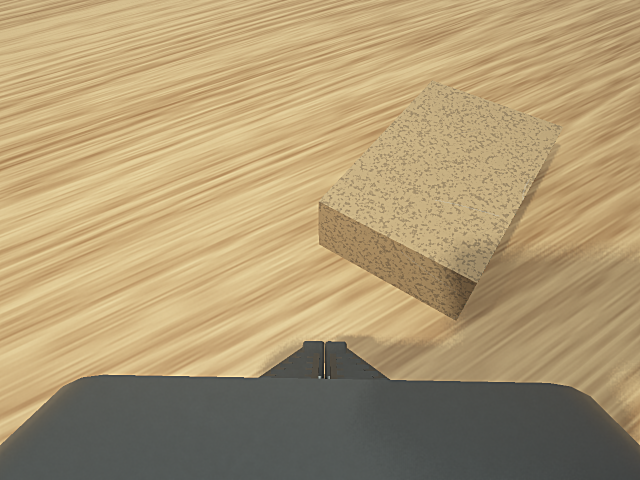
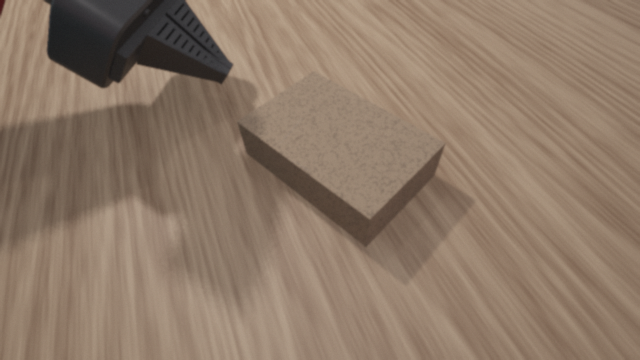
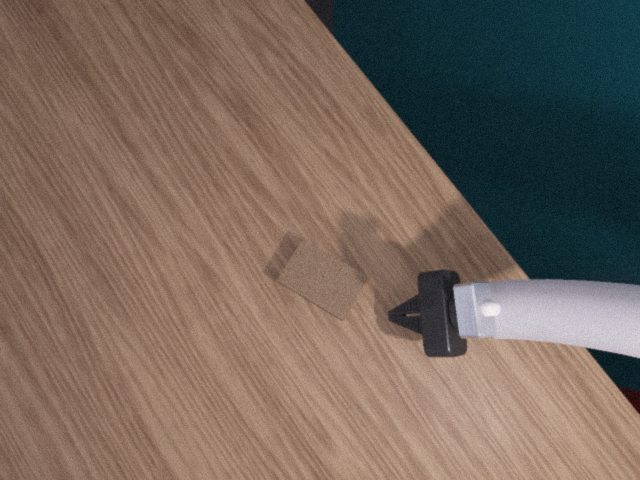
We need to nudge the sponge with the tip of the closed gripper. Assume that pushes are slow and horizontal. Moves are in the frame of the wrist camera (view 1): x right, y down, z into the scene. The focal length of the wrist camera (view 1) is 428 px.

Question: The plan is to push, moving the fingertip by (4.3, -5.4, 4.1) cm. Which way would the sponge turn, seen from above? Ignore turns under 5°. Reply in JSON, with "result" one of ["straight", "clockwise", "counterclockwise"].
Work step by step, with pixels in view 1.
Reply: The push goes from (324, 357) to (430, 194).
In view 1, it goes mostly up.
The center of mass is at (442, 184). Projected to the push's height, it's at (447, 170).
The push's line passes through the center of mass.
Pushing up, through the center of mass, slides it with almost no turn.
Answer: {"result": "straight"}
